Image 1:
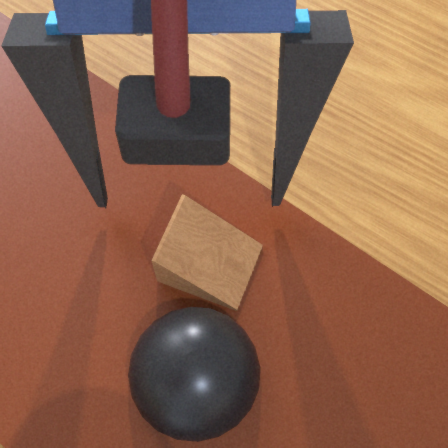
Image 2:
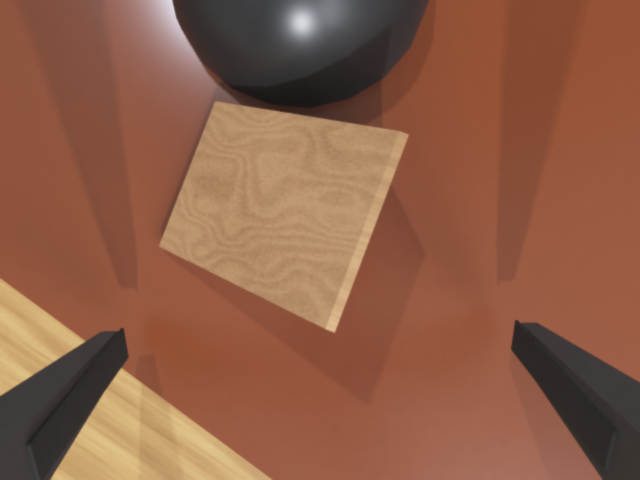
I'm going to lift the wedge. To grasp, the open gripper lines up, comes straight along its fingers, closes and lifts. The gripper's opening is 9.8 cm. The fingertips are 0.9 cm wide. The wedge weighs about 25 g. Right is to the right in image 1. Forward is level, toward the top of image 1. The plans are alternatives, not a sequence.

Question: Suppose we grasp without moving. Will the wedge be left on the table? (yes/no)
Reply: yes

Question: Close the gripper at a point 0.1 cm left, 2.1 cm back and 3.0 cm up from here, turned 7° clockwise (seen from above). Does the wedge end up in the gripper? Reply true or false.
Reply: false

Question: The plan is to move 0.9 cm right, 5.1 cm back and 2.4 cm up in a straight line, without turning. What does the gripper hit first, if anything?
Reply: Nothing
